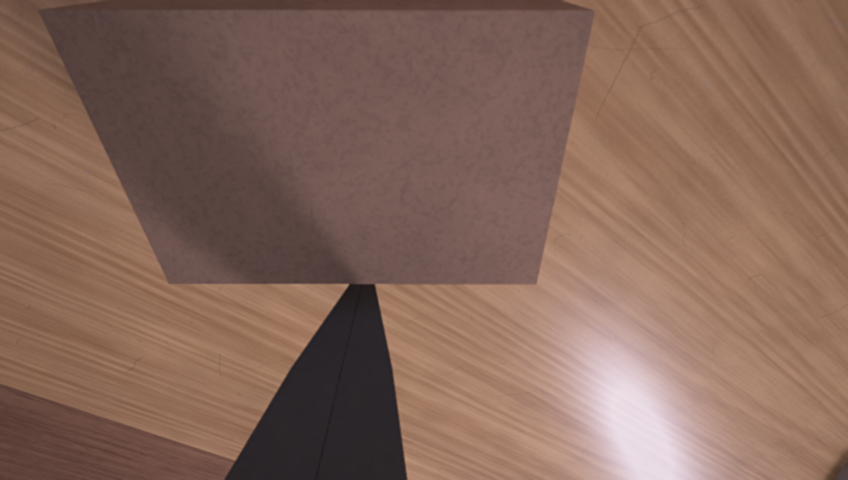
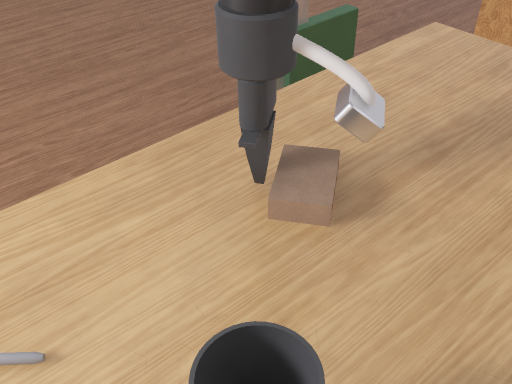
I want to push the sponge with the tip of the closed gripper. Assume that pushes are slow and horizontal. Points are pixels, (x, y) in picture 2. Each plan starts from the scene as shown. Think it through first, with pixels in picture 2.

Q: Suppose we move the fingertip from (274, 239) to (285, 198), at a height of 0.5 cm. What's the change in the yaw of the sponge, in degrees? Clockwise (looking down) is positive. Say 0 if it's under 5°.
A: Center of mass: (305, 182)
Looking along the push, its line passes 1.9 cm left of the center of mass.
Pushing on the left turns it clockwise.
Answer: 9

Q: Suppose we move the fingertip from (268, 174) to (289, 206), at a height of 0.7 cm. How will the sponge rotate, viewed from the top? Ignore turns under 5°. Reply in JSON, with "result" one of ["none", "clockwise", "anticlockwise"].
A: Center of mass: (305, 182)
Looking along the push, its line passes 2.9 cm right of the center of mass.
Pushing on the right turns it counterclockwise.
Answer: {"result": "anticlockwise"}

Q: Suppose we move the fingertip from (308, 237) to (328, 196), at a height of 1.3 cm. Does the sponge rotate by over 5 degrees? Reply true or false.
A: Center of mass: (305, 182)
Looking along the push, its line passes 2.9 cm right of the center of mass.
Pushing on the right turns it counterclockwise.
Answer: true

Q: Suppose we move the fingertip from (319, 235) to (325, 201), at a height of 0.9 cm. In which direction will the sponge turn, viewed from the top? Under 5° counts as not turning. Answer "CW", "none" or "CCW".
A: Center of mass: (305, 182)
Looking along the push, its line passes 2.4 cm right of the center of mass.
Pushing on the right turns it counterclockwise.
Answer: CCW

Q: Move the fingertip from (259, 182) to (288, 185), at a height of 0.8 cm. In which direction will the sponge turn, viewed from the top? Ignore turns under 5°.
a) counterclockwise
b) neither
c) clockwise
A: Center of mass: (305, 182)
Looking along the push, its line passes 0.1 cm right of the center of mass.
That leaves almost no lever to turn it.
Answer: b
